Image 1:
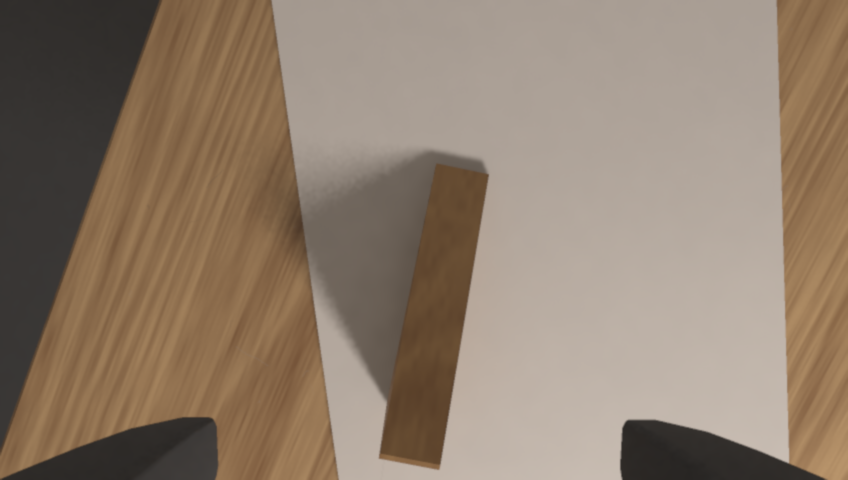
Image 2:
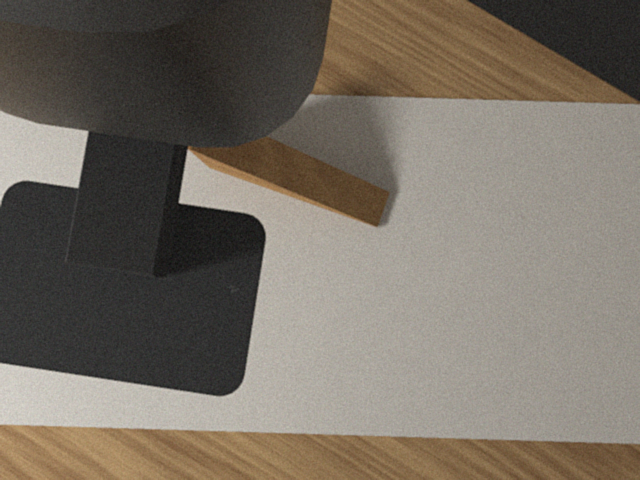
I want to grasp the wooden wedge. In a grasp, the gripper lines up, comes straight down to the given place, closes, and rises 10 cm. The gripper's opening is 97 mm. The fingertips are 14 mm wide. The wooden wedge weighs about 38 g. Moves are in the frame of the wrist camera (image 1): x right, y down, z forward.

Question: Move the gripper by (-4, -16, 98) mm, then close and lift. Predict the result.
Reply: It's held firmly, and lifts cleanly.
